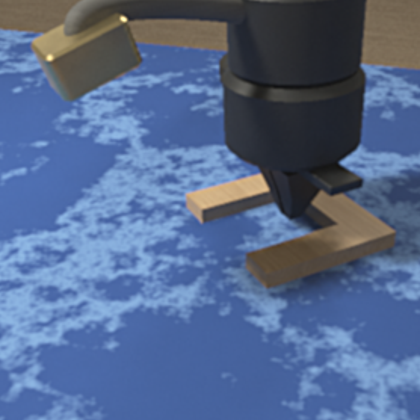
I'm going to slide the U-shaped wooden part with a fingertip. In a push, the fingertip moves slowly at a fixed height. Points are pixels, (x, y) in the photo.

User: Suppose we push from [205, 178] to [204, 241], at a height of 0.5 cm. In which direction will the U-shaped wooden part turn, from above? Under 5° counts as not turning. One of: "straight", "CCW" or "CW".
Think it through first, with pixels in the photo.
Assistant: In the photo, it goes mostly down.
The center of mass is at [295, 215].
The push's line passes left of the center of mass.
Pushing down, left of the center of mass, turns it counterclockwise.
Answer: CCW
